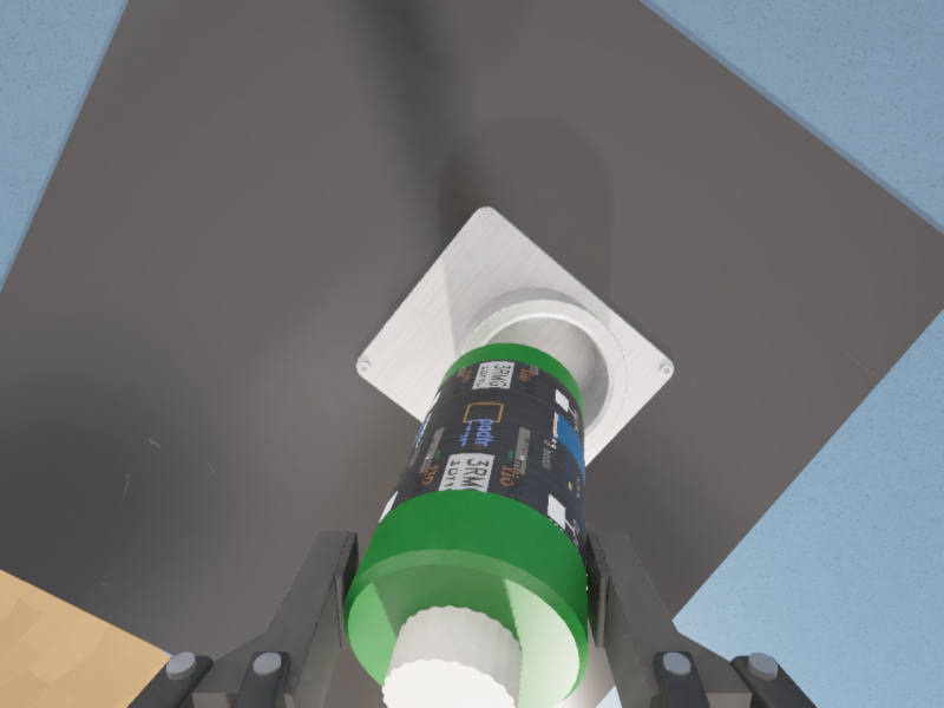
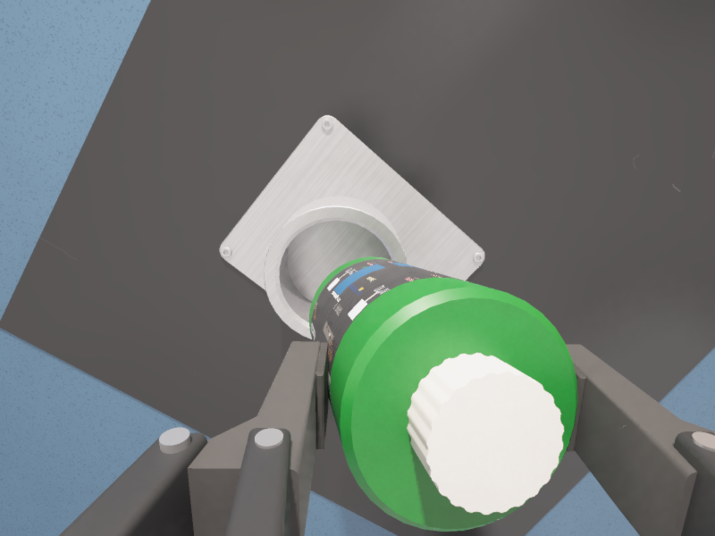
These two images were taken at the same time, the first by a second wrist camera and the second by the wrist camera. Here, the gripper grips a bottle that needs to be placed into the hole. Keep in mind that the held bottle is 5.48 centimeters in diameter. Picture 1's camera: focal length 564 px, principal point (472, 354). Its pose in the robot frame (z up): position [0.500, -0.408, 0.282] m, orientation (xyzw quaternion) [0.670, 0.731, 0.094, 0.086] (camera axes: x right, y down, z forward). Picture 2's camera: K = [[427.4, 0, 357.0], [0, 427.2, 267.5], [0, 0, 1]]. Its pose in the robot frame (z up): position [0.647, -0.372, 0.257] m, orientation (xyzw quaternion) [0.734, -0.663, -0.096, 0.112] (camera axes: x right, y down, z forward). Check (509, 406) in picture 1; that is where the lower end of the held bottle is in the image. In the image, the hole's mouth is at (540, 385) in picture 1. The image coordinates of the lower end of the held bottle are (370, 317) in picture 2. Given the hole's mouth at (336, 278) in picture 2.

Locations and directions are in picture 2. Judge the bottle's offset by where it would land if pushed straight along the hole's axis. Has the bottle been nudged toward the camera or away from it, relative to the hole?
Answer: Away from it
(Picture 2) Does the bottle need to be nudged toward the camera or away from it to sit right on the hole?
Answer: Toward it
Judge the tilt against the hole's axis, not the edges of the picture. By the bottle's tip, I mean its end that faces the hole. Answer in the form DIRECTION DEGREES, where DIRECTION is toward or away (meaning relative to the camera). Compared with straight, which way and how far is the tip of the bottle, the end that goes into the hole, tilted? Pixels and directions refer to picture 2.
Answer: away 12
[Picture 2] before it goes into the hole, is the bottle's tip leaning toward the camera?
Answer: no
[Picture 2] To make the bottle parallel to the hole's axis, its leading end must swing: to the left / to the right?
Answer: Right
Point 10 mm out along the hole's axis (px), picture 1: (543, 392)
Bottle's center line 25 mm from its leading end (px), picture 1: (501, 444)
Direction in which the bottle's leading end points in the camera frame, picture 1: [0.17, -0.44, 0.88]
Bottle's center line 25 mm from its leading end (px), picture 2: (383, 331)
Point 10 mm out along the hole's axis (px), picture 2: (335, 284)
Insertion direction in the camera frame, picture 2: [-0.01, -0.29, 0.96]
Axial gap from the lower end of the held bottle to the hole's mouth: 41 mm
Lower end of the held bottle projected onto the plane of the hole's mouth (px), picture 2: (367, 287)
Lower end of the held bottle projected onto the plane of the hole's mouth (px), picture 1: (503, 375)
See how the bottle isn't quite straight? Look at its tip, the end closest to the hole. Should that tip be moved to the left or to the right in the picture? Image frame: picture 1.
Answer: Left
